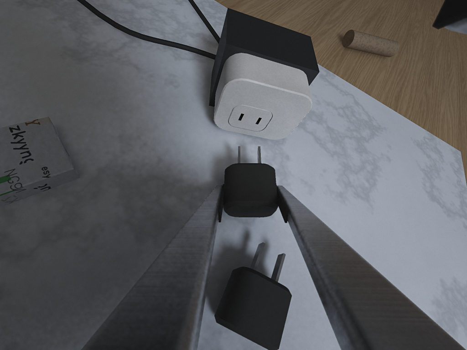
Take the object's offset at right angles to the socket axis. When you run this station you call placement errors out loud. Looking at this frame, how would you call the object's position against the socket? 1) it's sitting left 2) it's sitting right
1

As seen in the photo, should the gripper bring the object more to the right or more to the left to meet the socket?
It should bring it more to the right.

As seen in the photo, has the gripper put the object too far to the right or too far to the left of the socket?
It has put it too far to the left.

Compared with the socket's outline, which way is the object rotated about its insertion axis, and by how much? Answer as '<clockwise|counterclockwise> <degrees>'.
counterclockwise 17.5

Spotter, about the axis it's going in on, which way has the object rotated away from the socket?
Counterclockwise

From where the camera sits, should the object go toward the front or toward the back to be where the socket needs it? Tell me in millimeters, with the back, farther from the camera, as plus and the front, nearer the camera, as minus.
-3 mm

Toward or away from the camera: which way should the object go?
Toward the camera
